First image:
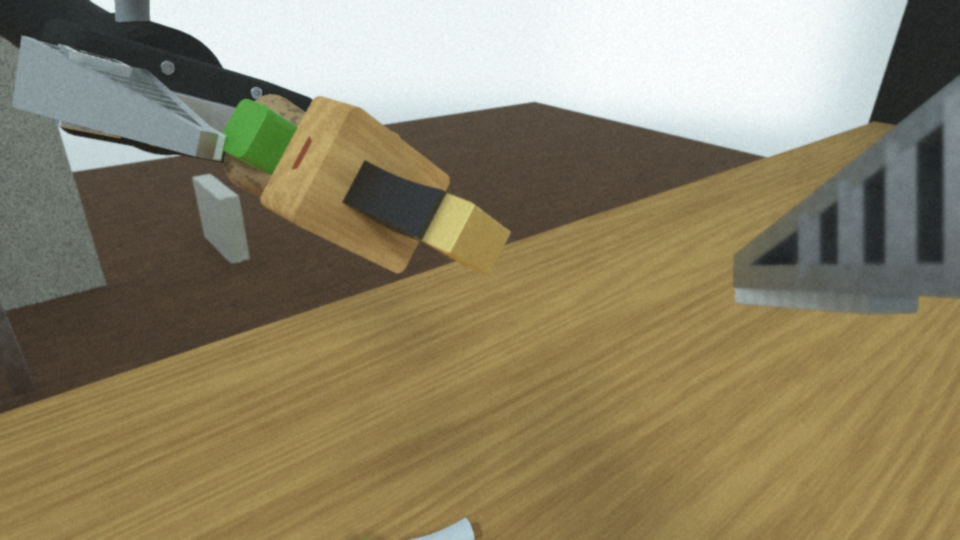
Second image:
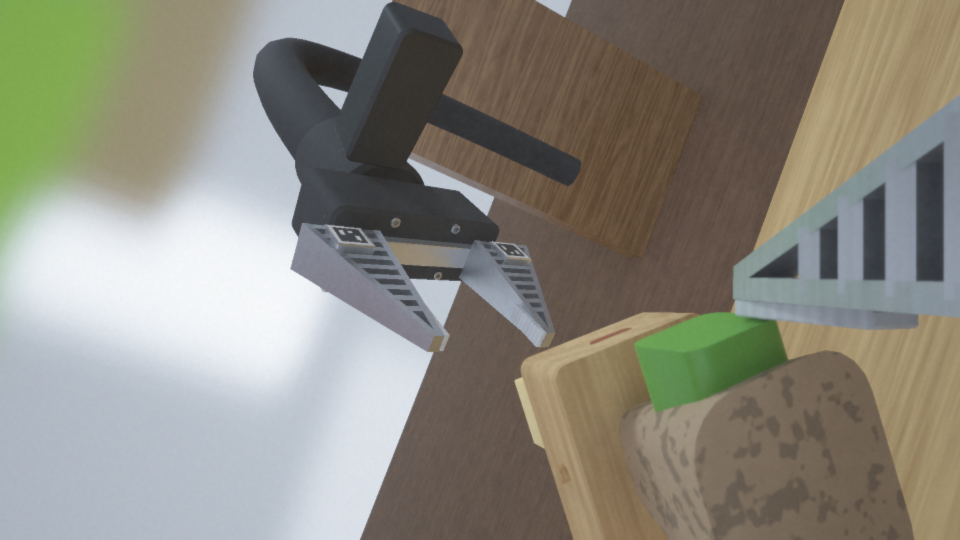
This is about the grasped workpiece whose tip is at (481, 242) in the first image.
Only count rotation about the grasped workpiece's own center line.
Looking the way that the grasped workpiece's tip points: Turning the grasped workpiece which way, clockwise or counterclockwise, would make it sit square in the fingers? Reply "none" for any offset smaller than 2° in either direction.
clockwise
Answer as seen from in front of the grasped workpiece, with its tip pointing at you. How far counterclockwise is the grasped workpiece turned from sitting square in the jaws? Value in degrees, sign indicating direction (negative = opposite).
-17.4
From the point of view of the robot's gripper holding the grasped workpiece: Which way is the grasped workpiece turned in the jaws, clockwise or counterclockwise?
counterclockwise
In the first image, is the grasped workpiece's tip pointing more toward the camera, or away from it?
toward
